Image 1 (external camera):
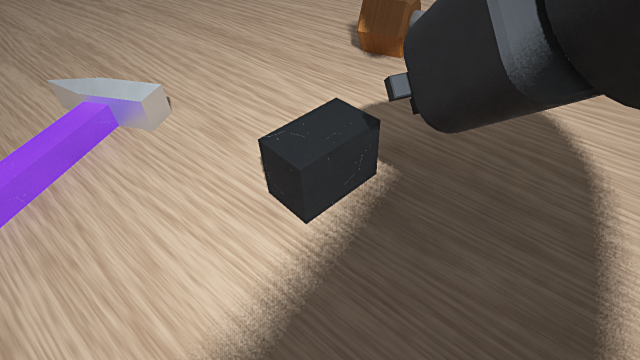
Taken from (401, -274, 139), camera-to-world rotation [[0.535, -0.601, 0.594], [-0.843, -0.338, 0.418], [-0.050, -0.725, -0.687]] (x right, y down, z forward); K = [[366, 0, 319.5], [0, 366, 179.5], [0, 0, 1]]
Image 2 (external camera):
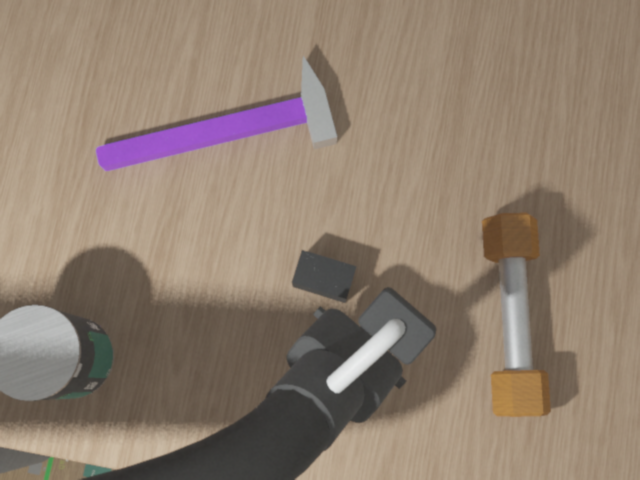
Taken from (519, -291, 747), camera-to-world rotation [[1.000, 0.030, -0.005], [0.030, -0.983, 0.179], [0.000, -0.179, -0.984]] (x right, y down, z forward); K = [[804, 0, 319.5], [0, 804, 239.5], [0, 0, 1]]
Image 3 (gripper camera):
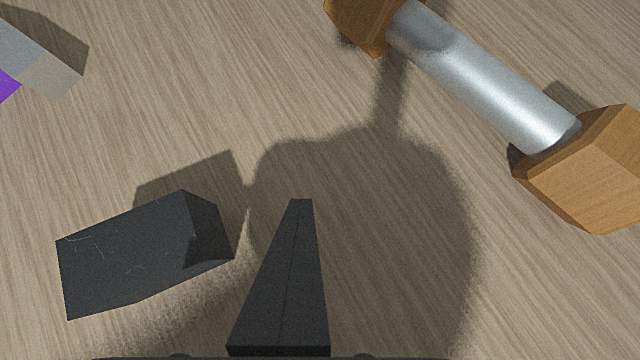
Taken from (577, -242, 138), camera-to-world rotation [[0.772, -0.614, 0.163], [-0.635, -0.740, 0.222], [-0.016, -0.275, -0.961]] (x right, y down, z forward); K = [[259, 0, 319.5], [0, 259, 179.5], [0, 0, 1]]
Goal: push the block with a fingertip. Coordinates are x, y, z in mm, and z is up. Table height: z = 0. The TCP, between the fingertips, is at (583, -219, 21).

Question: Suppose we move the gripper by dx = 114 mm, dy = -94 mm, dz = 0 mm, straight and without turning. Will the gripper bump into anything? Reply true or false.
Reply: true
